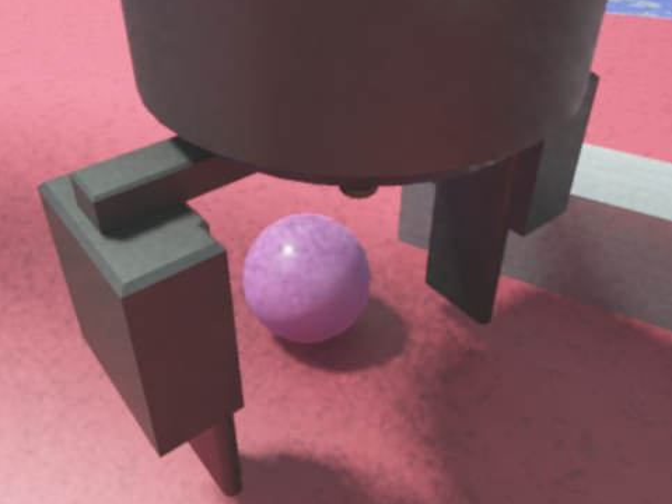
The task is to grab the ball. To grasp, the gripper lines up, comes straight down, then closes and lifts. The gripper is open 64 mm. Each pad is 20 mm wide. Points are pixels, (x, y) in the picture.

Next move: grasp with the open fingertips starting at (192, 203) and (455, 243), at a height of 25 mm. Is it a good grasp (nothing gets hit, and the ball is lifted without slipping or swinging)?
No.
